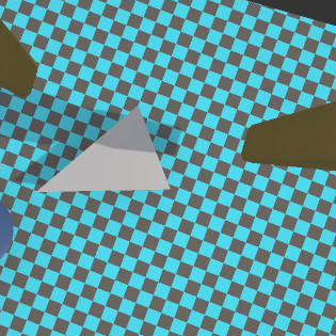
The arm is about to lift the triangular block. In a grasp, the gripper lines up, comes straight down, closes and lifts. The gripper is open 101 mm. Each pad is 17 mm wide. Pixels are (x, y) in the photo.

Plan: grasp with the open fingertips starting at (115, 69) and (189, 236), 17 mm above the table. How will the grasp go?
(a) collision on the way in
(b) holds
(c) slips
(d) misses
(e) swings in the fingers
b
